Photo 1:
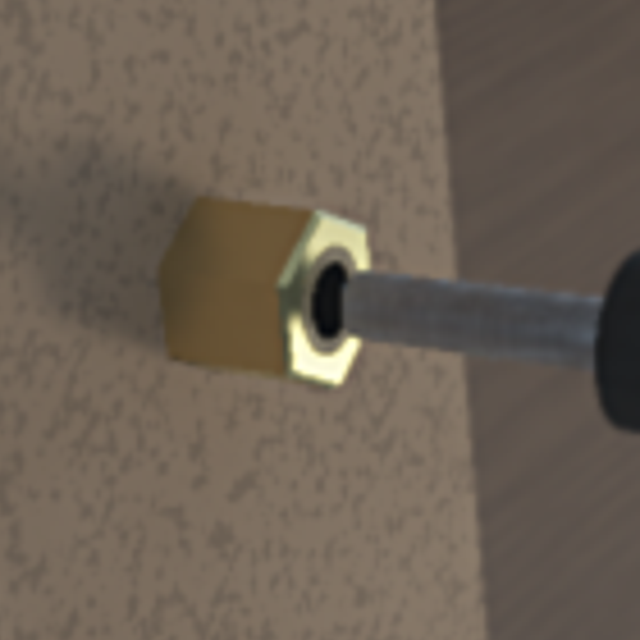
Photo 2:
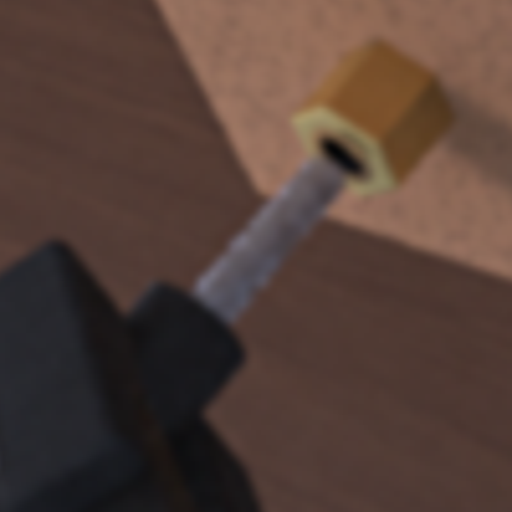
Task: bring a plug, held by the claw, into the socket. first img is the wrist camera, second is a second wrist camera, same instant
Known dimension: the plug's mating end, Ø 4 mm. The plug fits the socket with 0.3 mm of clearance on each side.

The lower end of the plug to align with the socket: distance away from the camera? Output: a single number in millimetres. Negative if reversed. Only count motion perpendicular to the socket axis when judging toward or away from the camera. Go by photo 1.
0.0

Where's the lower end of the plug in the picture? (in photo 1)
x=351, y=303

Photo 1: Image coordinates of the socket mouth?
x=330, y=301

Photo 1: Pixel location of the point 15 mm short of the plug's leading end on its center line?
x=586, y=333

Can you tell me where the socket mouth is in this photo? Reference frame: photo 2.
x=341, y=156

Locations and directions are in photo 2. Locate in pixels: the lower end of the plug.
x=331, y=167

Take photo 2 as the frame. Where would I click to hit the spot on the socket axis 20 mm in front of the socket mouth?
x=191, y=329

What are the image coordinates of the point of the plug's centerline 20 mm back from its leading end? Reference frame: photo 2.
x=182, y=342

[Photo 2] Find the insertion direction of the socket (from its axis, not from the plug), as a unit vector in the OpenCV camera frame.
[0.65, -0.73, 0.21]

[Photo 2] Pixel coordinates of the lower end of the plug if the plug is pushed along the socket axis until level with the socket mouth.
x=341, y=156

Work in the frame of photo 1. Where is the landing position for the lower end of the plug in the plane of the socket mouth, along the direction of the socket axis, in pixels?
x=330, y=300
